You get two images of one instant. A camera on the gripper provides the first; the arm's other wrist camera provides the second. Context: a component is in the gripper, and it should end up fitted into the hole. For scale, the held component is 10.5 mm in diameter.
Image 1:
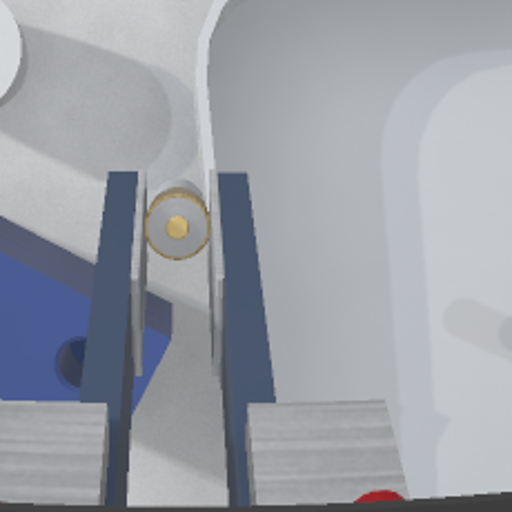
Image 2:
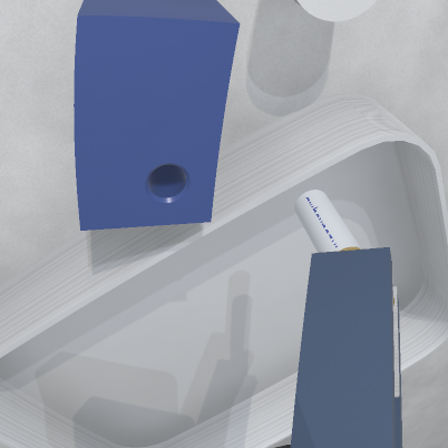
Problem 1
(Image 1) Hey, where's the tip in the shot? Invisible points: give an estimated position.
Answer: (178, 204)
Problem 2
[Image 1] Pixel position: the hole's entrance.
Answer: (83, 365)
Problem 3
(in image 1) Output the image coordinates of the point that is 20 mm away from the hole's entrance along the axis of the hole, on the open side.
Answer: (73, 386)
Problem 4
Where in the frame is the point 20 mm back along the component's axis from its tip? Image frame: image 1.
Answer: (178, 213)
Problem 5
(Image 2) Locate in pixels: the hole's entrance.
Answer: (167, 183)
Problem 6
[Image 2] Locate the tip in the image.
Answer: (310, 203)
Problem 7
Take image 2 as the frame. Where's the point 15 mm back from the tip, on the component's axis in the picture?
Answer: (329, 234)
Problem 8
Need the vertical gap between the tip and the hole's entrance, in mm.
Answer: 10.0
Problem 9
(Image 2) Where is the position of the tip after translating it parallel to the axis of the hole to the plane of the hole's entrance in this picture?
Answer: (298, 185)
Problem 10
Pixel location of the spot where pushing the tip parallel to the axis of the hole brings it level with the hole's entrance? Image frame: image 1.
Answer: (178, 202)
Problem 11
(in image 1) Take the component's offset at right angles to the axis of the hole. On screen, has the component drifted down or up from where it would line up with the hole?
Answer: Up
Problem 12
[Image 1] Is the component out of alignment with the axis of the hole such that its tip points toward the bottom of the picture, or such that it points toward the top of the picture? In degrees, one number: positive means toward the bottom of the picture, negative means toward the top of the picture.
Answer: -2
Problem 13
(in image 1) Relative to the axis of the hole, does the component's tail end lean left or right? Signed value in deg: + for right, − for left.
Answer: 0
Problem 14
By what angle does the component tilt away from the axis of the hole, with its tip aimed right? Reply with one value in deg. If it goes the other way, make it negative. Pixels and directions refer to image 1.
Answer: 0
